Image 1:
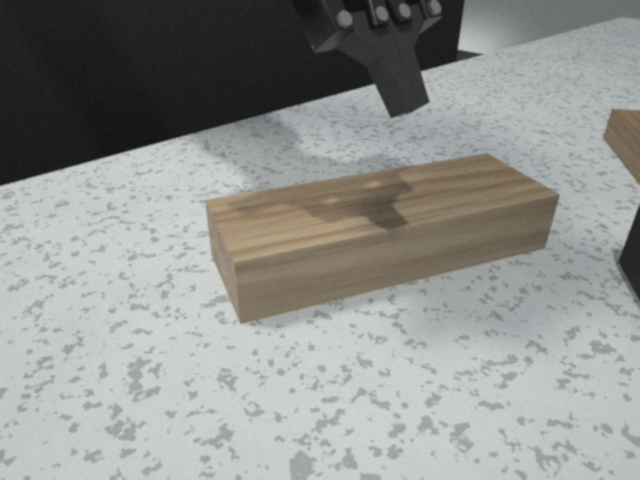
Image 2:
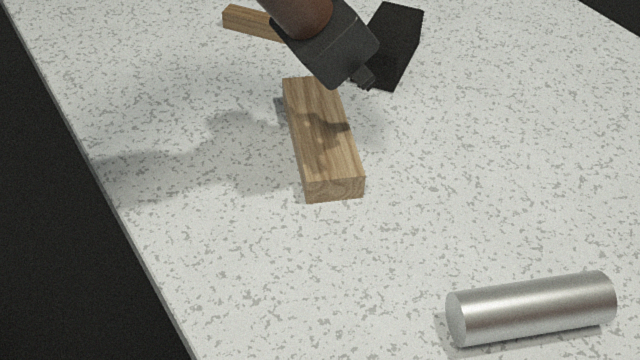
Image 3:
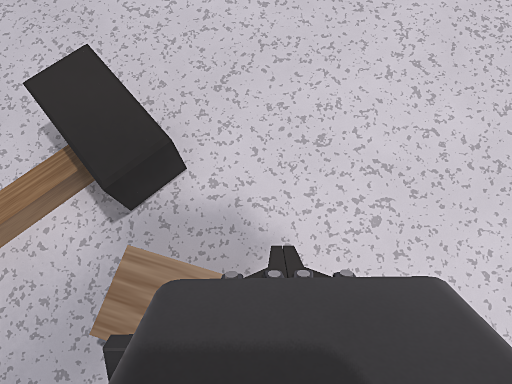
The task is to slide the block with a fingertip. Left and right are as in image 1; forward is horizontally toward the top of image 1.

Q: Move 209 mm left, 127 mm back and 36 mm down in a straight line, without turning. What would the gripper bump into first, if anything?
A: Nothing
